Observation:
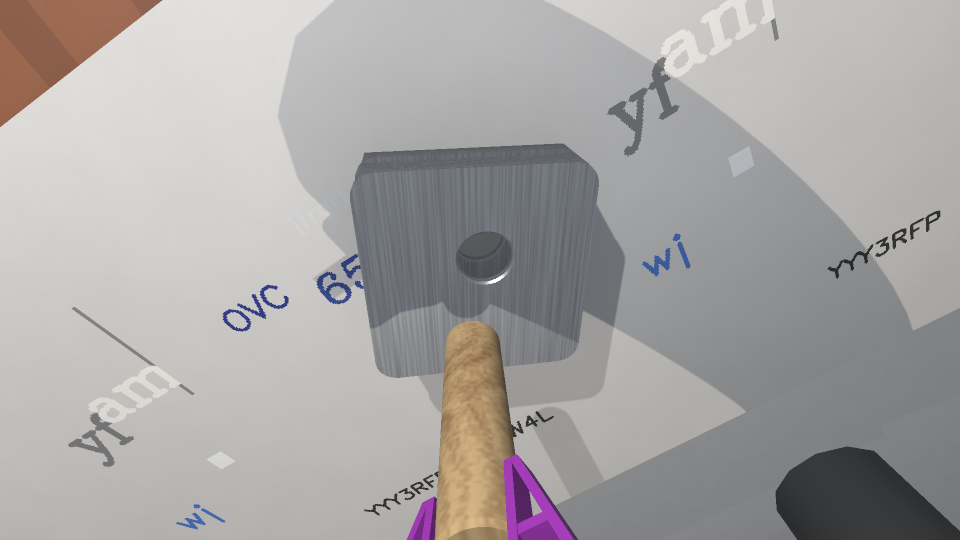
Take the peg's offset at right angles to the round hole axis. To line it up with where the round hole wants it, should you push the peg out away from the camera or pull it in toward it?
Pull in
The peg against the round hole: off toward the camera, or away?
away
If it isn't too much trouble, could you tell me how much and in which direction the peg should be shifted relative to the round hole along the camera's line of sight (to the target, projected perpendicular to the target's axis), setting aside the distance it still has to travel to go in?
17.2 mm toward the camera
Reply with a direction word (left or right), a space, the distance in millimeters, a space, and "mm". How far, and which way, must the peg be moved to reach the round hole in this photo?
right 13.4 mm
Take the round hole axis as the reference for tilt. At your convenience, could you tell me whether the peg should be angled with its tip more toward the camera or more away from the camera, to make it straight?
Toward
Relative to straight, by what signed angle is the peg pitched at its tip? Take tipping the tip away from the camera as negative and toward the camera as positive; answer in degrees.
-6°
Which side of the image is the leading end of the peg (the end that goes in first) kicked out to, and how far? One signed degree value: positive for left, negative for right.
-5°
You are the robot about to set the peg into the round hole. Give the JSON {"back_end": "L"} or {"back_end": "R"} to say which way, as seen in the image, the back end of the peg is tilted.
{"back_end": "L"}
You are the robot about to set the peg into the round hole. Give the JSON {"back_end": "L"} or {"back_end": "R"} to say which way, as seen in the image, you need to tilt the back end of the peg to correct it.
{"back_end": "R"}
